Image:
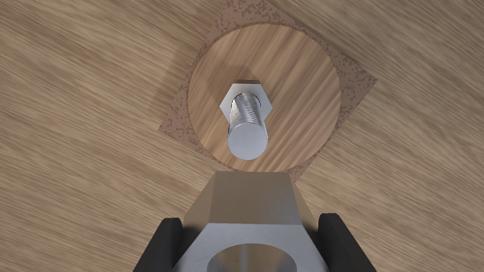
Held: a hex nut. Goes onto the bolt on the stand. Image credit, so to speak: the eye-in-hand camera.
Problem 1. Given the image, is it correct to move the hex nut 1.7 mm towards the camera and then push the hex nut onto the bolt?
Not yet. Tilt the hex nut's tail end 8° towards the camera, pivoting on its leading end. Then make that move, and push it straight on.
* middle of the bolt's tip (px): (247,142)
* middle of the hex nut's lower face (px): (249,215)
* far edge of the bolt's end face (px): (248,159)
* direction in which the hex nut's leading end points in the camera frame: [0.00, -0.49, 0.87]
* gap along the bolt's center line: 60.0 mm
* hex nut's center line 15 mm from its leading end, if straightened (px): (251,250)
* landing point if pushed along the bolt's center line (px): (247,145)
